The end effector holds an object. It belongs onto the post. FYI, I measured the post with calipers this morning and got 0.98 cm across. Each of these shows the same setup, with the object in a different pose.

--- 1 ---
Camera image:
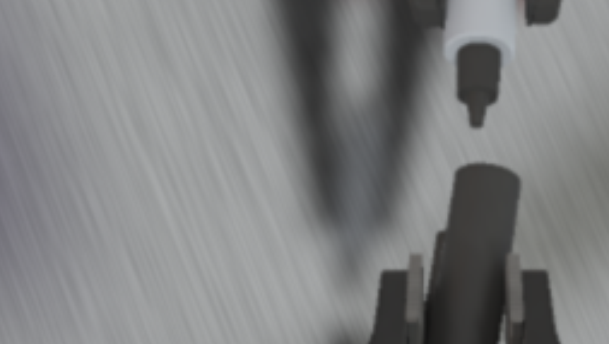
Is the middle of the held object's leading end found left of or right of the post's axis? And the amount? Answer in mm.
2.8 mm right
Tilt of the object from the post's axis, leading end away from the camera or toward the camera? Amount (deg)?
0°
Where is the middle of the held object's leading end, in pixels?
(488, 177)
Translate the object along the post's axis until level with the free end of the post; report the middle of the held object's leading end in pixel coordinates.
(490, 120)

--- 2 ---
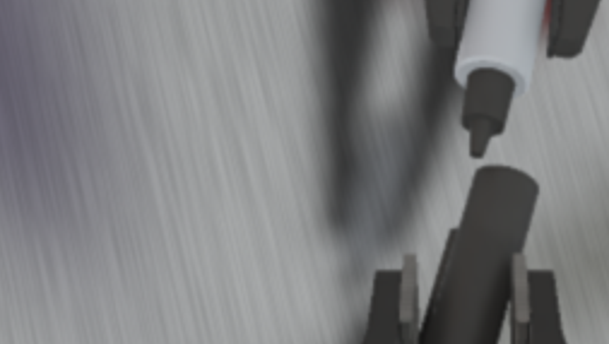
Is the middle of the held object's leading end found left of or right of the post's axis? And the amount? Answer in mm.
6.9 mm right
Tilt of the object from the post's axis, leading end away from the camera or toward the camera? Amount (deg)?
0°
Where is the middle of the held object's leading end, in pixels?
(507, 180)
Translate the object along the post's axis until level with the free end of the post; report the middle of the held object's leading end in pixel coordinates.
(507, 177)

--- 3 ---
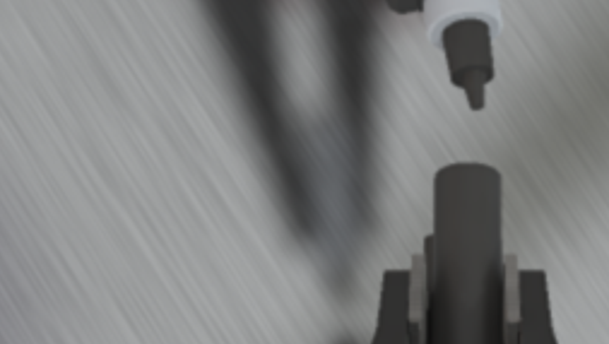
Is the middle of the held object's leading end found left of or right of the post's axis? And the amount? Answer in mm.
4.1 mm left
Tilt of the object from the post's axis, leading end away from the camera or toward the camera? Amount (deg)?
1° away
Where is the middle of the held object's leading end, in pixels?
(467, 176)
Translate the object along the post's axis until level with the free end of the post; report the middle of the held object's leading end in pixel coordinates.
(460, 128)

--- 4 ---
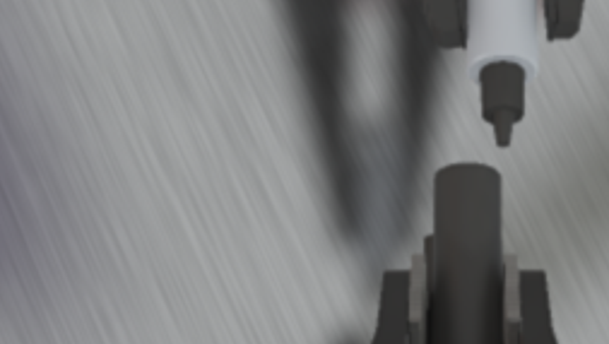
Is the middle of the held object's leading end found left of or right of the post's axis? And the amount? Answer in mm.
7.2 mm left
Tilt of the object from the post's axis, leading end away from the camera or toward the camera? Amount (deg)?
0°
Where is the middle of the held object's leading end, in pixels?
(467, 176)
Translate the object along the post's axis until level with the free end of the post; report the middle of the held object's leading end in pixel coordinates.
(467, 138)

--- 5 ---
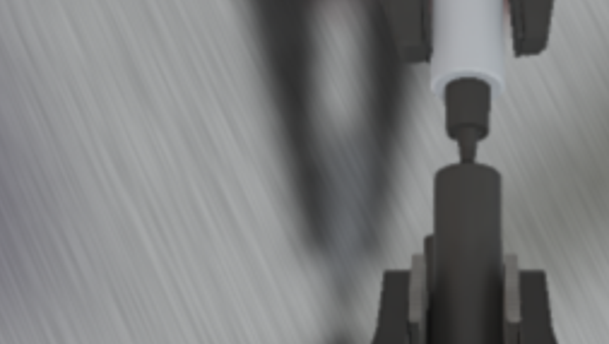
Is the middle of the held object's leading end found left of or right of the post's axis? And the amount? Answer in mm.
0.0 mm
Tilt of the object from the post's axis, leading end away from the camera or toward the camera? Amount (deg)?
0°
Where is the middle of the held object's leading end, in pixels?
(467, 176)
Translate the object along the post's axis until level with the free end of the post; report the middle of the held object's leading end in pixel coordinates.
(467, 162)
